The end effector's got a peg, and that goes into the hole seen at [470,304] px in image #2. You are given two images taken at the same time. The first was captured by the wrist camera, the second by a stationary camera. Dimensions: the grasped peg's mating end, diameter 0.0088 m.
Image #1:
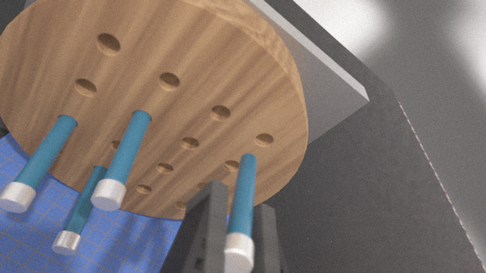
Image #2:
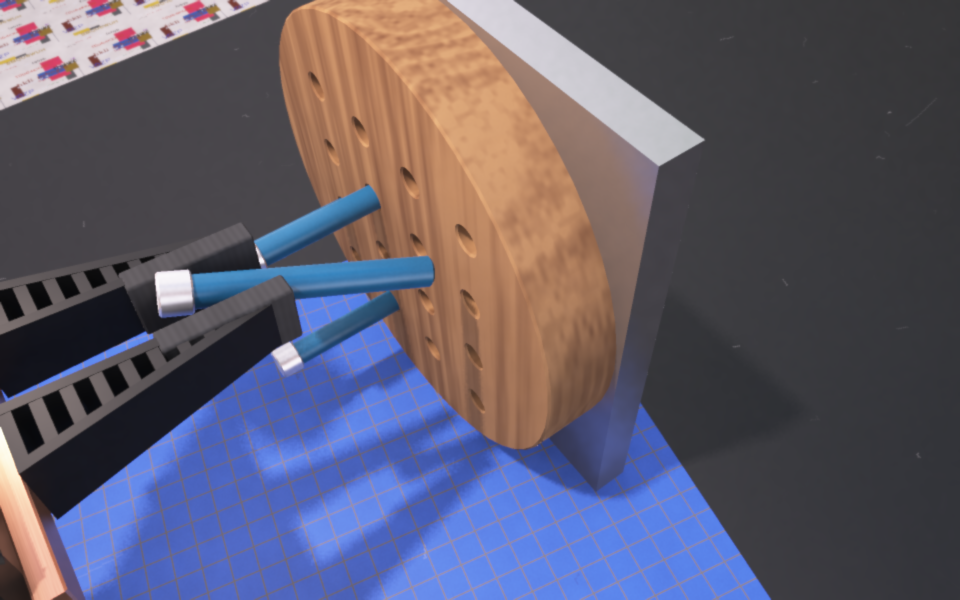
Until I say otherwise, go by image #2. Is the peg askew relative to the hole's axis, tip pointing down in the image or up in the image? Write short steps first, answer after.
Tip at (430, 271)
50 mm back along its center line: (247, 287)
If it were straight, that would be at (270, 360)
The difference has a component of 74.1 px up in the image
At about 3.88 px/mm, that's 74.1 / 3.88 = 19.1 mm
Its rear end leans asin(19.1 / 50) = 22° that way, so its tip points down in the image
Final answer: Down
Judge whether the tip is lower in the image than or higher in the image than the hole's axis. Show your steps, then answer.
Tip at (430, 271), hole at (470, 304)
Gap along the axis ≈ 10.3 mm
Pushed straight in, it lands at (460, 254)
Its miss has a component of 48.0 px up in the image
Scale that way ≈ 3.4 px/mm
Offset = 48.0 / 3.4 = 14.1 mm
Final answer: Higher
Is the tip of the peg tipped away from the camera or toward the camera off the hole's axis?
Away
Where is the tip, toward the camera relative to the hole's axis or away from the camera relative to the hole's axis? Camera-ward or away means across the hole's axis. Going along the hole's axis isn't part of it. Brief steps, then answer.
Image #2: tip at (430, 271), hole at (470, 304)
Image #1: tip at (248, 160), hole at (231, 166)
Let g be the gap along the axis, d the offset away from image #2's camera, and s the offset downward in image #2
s ≈ -14.1 mm
In image #2 it looks 4.8 mm out along the axis: 0.95 g + 0.32 d + 0.01 s = 4.8
In image #1 it looks 8.5 mm across the axis (right is positive): -0.93 d + 0.37 s = 8.5
Solving: g = 10.2 mm, d = -14.7 mm
Final answer: Toward
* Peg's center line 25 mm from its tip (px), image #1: (245, 185)
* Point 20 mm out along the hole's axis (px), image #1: (228, 194)
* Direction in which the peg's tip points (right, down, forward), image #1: [0.08, -0.37, 0.92]
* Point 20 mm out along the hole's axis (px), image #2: (414, 336)
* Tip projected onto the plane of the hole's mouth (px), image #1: (249, 145)
